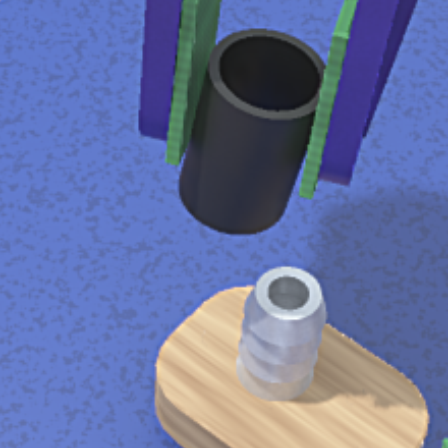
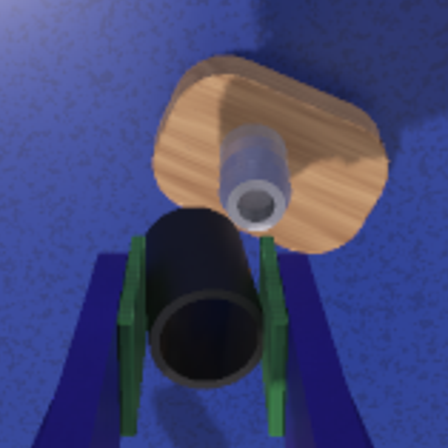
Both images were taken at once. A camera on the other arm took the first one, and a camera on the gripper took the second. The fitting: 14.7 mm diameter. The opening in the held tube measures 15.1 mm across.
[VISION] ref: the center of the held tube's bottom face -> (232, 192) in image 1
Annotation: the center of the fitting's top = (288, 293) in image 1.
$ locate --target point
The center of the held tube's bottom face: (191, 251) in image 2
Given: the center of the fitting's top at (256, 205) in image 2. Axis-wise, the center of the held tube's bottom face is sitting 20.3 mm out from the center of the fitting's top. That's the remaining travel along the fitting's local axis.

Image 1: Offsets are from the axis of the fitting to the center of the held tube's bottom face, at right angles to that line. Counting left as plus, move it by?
-12 mm
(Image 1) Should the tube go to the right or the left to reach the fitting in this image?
The right
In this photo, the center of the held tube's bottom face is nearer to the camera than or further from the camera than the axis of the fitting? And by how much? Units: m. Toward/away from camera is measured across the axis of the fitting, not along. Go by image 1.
0.003 m further
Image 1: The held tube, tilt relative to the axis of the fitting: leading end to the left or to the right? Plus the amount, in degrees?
7.2 degrees left
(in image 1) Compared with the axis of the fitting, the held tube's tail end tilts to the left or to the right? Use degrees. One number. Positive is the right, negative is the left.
7.2
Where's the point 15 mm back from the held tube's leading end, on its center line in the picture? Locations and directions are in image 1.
(252, 129)
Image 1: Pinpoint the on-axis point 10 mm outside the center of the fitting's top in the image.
(295, 257)
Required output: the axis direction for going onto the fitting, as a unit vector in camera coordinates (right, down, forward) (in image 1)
[-0.01, 0.56, 0.83]
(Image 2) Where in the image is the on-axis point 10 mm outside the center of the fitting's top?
(257, 231)
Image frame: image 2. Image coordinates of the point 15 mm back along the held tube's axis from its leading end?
(200, 297)
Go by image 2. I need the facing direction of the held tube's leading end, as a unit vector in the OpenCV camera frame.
[-0.11, -0.42, 0.90]
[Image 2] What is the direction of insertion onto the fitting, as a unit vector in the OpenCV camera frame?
[0.02, -0.44, 0.90]
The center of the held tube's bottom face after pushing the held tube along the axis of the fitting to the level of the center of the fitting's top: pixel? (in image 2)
(194, 197)
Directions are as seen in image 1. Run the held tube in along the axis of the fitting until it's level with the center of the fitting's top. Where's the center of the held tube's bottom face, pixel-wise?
(224, 269)
